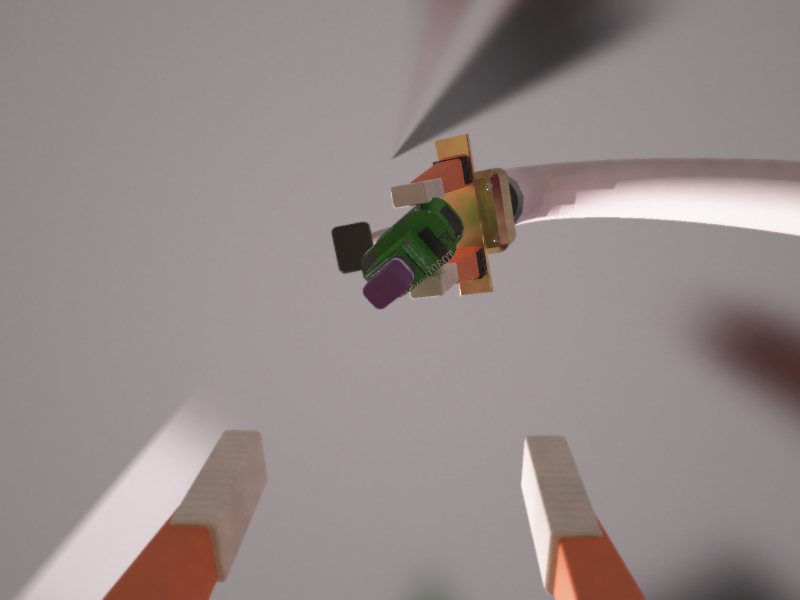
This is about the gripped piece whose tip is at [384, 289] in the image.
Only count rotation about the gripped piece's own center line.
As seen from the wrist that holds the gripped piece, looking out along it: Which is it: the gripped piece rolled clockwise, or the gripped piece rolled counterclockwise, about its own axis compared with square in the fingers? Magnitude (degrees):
clockwise, 30°
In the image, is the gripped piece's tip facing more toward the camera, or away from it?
toward
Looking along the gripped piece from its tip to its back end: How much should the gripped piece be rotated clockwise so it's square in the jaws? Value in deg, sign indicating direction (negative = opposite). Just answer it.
30
